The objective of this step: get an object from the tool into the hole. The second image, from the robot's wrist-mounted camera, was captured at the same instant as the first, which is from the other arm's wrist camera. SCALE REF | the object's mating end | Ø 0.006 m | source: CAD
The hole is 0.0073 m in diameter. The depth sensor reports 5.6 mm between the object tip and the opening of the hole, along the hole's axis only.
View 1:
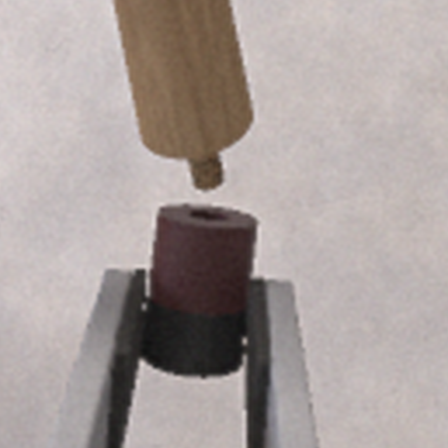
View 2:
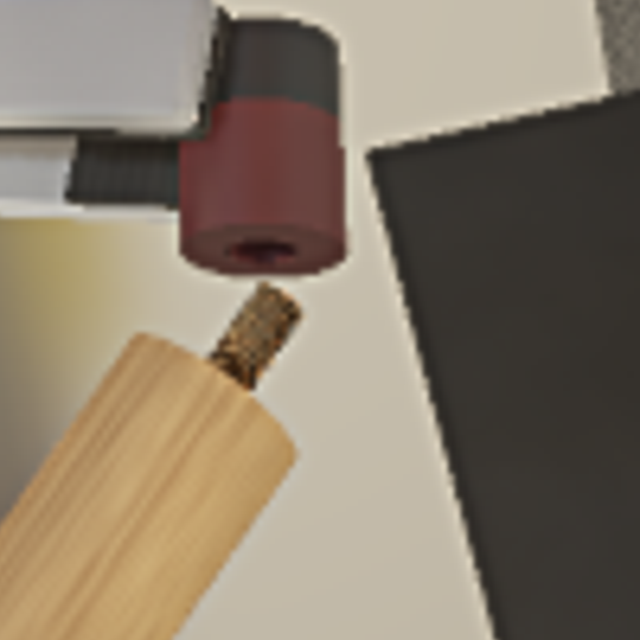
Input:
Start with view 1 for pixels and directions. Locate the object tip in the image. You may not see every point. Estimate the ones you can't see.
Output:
(208, 180)
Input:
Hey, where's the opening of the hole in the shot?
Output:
(208, 215)
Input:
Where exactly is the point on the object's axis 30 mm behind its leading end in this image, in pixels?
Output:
(180, 40)
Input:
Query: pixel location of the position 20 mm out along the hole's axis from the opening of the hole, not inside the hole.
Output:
(221, 102)
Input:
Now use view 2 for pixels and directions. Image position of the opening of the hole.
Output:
(262, 252)
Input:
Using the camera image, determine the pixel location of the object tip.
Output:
(281, 300)
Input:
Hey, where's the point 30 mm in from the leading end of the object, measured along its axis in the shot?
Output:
(115, 540)
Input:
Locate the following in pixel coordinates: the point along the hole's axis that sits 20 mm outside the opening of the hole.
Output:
(265, 441)
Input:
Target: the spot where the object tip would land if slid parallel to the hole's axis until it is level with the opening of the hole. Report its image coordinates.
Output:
(280, 248)
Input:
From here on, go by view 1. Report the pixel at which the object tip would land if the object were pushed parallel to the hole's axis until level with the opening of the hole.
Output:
(205, 212)
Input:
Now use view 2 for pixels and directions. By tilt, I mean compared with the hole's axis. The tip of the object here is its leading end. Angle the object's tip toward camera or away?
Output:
toward
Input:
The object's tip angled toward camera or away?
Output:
away
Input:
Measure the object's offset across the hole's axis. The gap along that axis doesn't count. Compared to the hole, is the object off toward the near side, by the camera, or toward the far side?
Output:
Toward the near side, 1.3 mm.
